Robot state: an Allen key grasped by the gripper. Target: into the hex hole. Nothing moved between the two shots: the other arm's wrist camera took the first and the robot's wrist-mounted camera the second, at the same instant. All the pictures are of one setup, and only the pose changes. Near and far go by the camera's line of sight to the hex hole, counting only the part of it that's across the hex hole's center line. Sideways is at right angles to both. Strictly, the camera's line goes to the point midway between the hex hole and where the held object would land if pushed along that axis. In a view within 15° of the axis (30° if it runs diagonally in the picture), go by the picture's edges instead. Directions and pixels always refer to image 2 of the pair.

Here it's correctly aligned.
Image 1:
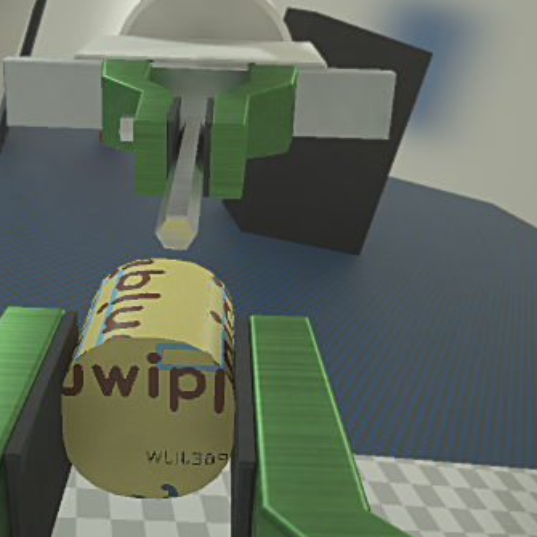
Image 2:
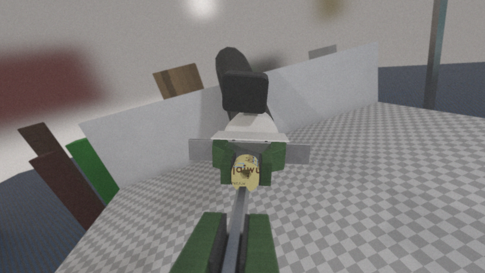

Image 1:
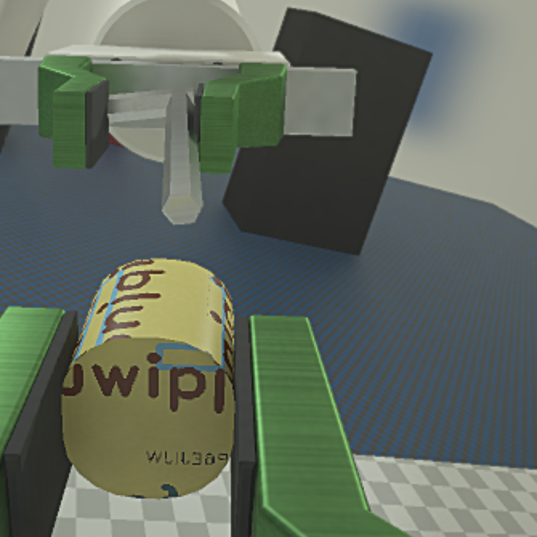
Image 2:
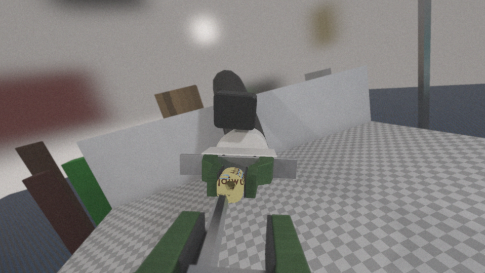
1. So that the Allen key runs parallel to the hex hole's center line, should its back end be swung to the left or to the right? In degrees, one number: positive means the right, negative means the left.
-3.4
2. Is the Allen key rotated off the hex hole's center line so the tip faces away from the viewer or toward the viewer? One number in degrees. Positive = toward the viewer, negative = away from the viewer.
-5.8
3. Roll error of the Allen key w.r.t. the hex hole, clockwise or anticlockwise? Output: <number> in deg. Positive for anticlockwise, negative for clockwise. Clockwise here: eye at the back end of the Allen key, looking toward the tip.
-6.5
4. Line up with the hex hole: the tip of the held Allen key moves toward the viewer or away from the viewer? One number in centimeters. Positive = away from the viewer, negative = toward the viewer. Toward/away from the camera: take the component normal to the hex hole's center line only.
+0.2
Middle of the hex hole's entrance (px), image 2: [230, 185]
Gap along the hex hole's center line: 2.8 cm

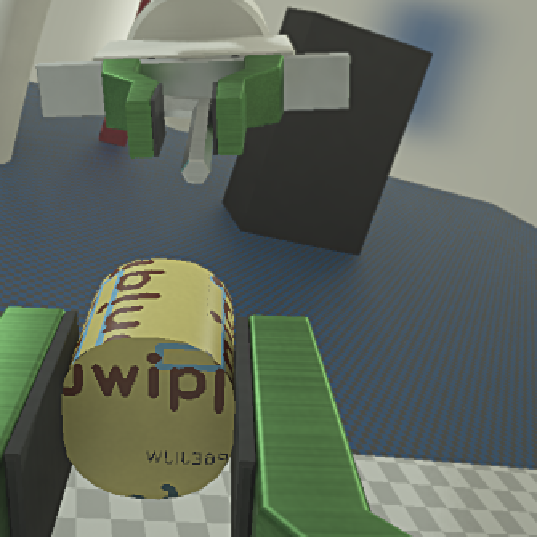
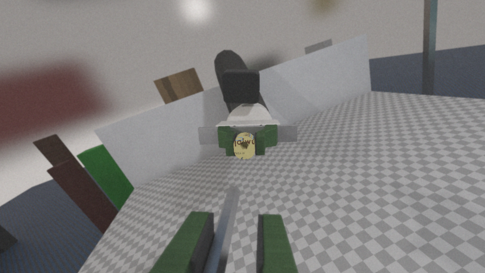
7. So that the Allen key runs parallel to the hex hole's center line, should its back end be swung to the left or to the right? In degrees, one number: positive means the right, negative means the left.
0.0
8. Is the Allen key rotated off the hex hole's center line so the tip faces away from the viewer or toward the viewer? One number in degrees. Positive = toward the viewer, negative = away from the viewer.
0.0
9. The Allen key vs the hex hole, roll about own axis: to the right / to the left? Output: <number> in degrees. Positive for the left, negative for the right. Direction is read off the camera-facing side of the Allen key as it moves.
+0.2
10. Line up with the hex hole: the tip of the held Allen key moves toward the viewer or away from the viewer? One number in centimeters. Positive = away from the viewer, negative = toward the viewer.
-0.8
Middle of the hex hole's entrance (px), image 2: [244, 145]
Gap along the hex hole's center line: 6.8 cm
